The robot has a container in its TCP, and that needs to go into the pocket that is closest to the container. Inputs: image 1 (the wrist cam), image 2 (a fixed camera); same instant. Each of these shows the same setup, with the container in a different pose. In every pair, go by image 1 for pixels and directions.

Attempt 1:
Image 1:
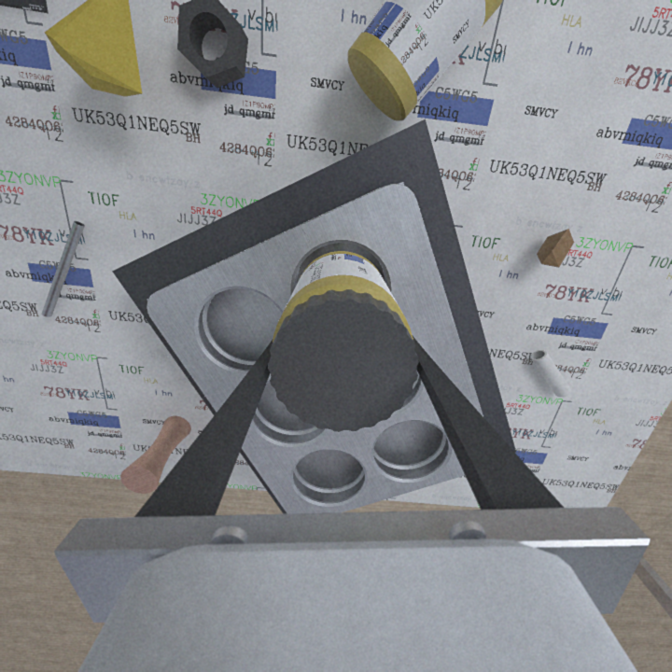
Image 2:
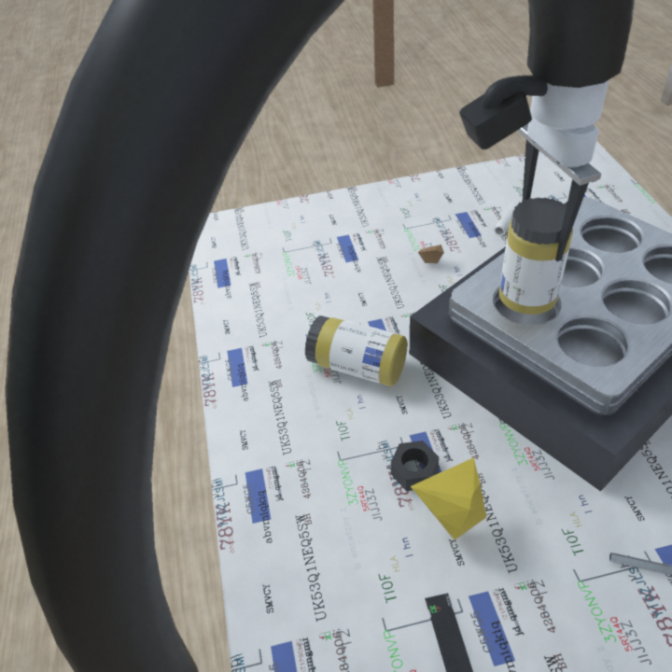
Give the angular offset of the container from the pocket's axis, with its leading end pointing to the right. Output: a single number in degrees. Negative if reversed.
0
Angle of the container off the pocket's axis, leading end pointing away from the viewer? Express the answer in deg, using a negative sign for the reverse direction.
0
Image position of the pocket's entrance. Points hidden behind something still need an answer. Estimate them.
(340, 291)

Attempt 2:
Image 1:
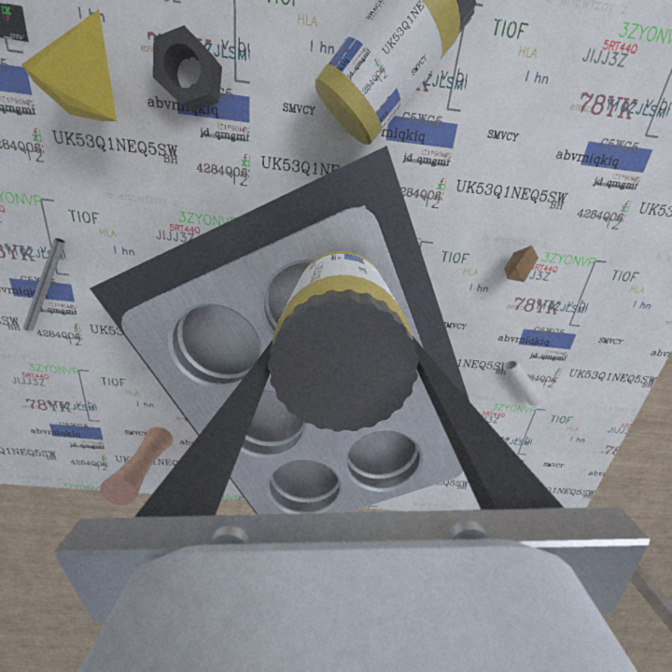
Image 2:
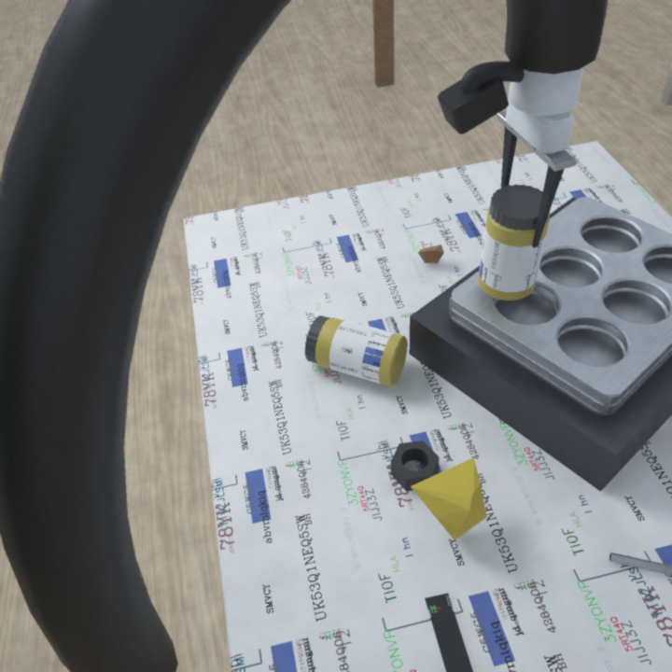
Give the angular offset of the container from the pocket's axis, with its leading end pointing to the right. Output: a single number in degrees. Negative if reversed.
1
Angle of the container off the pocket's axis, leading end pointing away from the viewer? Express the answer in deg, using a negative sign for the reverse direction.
-1
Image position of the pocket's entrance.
(309, 308)

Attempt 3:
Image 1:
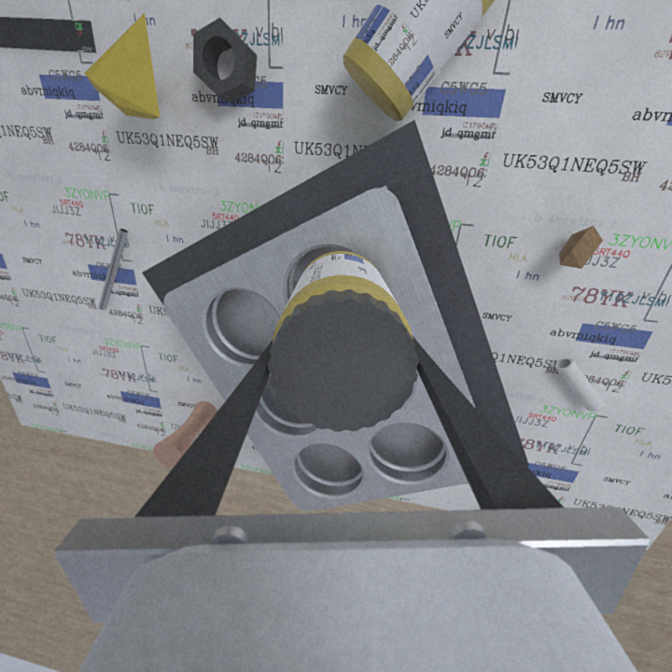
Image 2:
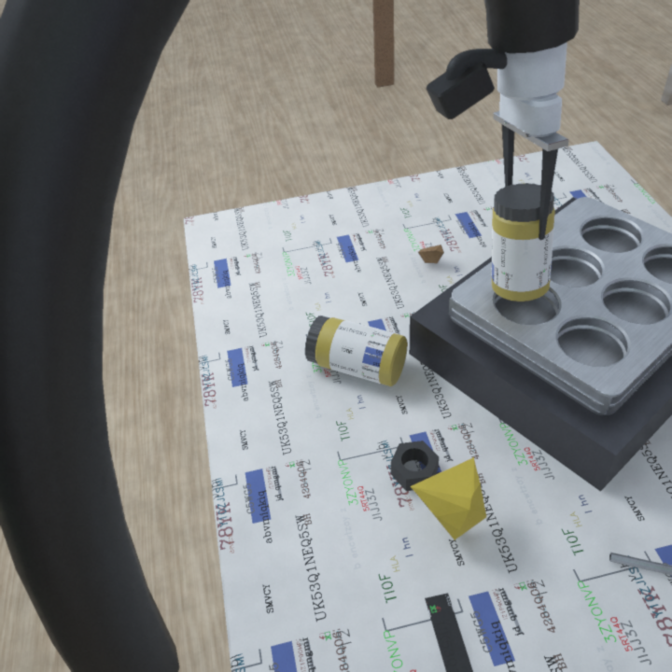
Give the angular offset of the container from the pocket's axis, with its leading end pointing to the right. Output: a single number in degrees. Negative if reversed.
-10
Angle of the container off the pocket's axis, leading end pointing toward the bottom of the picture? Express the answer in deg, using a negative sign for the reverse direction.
1
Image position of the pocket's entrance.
(329, 293)
